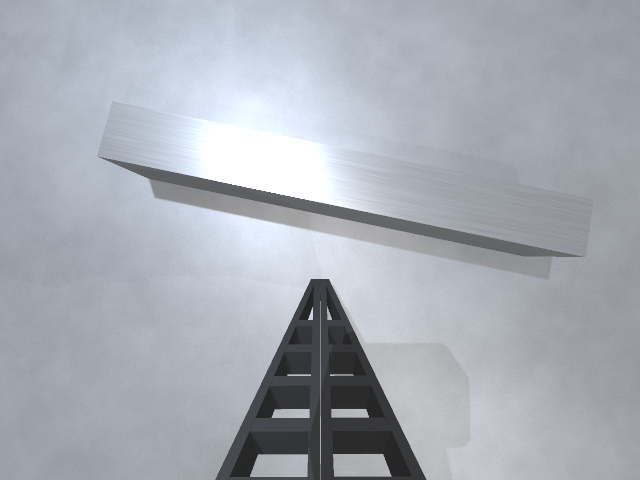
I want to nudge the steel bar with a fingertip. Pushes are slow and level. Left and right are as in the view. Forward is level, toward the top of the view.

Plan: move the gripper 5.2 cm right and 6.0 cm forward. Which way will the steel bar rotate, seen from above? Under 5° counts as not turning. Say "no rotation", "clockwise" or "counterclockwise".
counterclockwise

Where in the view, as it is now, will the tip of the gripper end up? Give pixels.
(415, 176)

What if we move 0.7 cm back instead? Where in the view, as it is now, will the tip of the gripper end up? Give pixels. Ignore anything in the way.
(320, 300)

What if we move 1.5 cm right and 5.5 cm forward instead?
(348, 184)

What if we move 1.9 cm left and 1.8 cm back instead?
(283, 321)

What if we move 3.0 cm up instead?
(320, 300)

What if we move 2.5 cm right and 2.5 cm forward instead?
(367, 239)

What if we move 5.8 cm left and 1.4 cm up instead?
(194, 291)
